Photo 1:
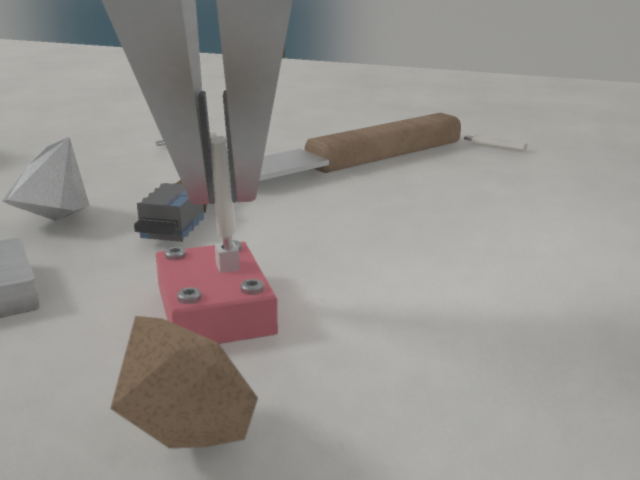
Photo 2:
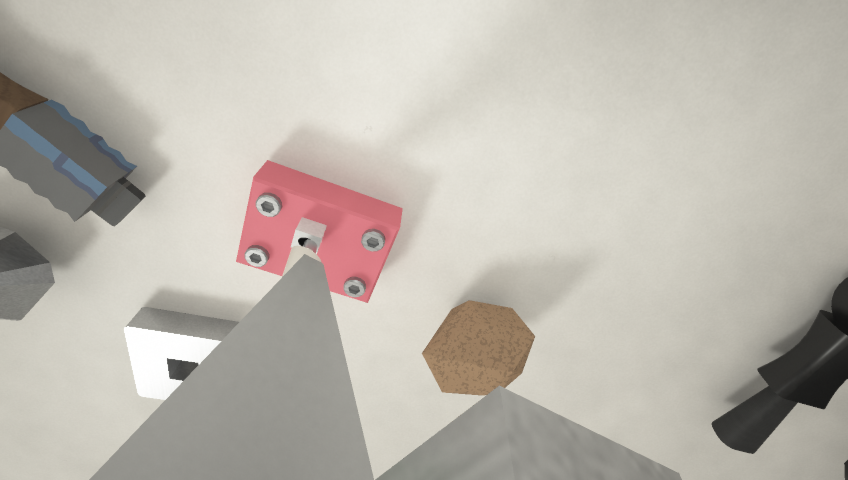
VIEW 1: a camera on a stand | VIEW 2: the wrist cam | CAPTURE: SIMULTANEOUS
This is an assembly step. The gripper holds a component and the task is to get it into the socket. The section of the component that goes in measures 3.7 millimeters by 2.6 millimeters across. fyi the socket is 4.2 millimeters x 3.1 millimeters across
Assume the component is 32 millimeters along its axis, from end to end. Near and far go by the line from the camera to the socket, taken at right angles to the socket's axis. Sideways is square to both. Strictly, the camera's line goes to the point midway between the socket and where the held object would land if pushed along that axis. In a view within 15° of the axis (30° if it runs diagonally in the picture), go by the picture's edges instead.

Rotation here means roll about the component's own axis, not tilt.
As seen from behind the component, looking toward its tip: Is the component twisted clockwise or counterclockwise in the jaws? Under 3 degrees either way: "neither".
Clockwise

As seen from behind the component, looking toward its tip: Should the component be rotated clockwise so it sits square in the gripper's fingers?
No

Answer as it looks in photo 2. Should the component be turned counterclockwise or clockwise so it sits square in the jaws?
Counterclockwise
